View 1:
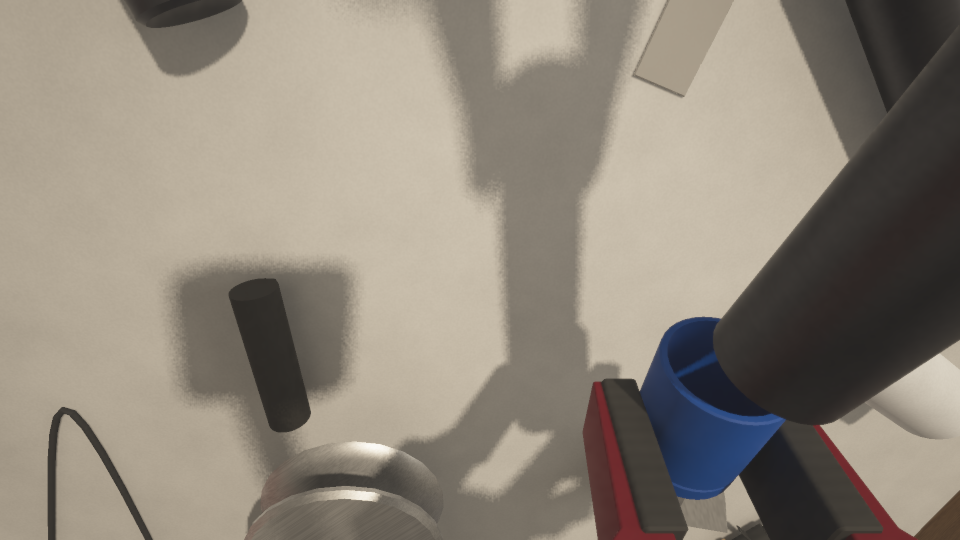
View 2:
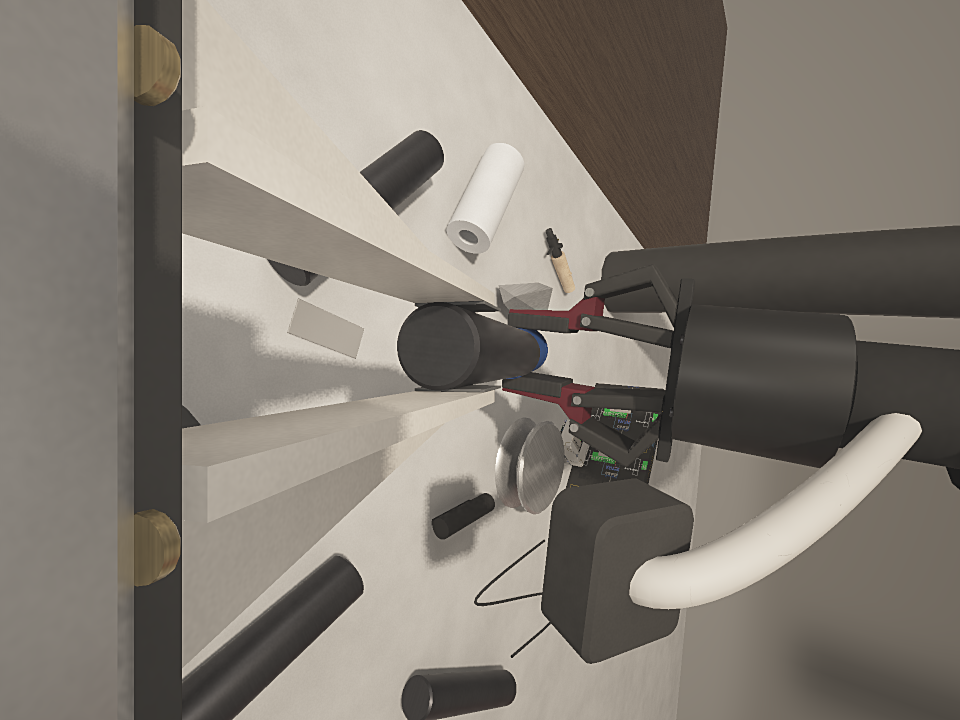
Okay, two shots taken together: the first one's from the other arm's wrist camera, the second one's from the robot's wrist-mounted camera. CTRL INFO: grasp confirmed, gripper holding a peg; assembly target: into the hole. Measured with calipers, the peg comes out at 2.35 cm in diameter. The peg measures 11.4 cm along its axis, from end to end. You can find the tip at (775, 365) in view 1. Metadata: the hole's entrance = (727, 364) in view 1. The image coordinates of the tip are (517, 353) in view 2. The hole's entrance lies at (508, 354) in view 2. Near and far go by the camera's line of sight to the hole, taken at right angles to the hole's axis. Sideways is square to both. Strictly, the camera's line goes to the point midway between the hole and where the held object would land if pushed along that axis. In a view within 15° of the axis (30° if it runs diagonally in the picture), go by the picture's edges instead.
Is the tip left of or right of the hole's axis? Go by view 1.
Right

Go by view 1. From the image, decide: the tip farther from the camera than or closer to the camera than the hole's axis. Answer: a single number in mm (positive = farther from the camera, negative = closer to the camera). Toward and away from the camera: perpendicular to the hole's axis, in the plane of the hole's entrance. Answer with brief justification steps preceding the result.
View 1: tip at (775, 365), hole at (727, 364)
View 2: tip at (517, 353), hole at (508, 354)
Let g be the gap along the axis, d the offset away from view 1's camera, and s the offset to the right in view 1
s ≈ 6.7 mm
In view 1 it looks 3.9 mm out along the axis: 0.7 g + 0.71 d - 0.03 s = 3.9
In view 2 it looks 0.5 mm across the axis (down is positive): -0.91 d - 0.42 s = 0.5
Solving: g = 9.6 mm, d = -3.6 mm
Answer: -3.6

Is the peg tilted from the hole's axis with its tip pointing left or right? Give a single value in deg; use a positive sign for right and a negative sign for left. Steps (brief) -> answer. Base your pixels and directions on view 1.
Tip at (775, 365)
30 mm back along its center line: (905, 246)
If it were straight, that would be at (871, 232)
The difference has a component of 37.3 px right
At about 9.35 px/mm, that's 37.3 / 9.35 = 4.0 mm
Its tail end leans asin(4.0 / 30) = 8° that way, so its tip points left
Answer: -8
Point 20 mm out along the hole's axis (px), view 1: (768, 295)
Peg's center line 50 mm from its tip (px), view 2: (493, 351)
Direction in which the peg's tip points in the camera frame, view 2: [0.26, 0.00, 0.96]
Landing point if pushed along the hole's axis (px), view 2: (522, 351)
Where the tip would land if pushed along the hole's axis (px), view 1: (754, 395)
